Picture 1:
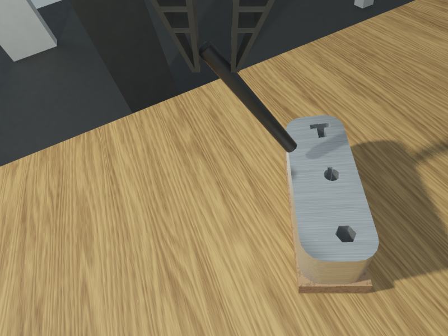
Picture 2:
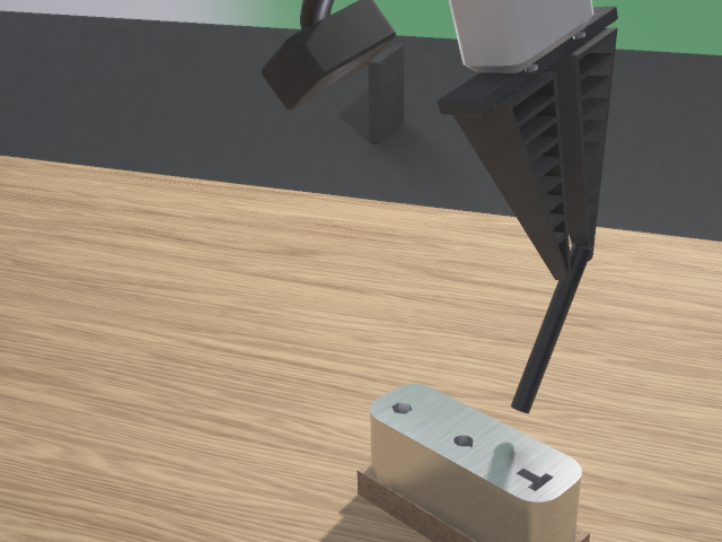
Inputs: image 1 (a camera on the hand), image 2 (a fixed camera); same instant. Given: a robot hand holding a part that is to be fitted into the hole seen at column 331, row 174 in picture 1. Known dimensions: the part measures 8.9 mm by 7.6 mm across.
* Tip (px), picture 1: (291, 147)
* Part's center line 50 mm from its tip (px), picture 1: (241, 90)
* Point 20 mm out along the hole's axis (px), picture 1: (335, 152)
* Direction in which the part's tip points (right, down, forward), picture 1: [0.63, 0.53, 0.57]
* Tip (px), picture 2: (518, 409)
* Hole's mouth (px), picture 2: (463, 440)
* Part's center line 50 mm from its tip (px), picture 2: (558, 304)
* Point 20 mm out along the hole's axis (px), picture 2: (464, 403)
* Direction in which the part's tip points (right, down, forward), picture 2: [-0.34, 0.94, 0.10]
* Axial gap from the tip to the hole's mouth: 12.1 mm
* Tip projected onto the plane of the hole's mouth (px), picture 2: (516, 432)
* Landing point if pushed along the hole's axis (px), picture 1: (291, 160)
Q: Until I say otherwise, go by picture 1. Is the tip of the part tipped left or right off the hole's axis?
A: Right
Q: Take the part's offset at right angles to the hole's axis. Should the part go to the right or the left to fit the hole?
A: It should go to the right.
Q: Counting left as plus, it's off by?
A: 23.8 mm
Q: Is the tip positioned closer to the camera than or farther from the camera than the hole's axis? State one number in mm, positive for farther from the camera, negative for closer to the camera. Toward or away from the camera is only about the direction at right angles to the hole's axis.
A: 8.7
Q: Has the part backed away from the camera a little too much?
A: Yes
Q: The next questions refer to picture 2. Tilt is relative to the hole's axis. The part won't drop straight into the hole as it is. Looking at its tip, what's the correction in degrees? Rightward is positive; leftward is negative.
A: +18°
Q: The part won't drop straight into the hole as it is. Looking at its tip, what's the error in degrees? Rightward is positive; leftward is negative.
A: -18°
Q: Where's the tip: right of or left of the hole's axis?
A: Right
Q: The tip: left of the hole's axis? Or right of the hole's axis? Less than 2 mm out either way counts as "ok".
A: Right
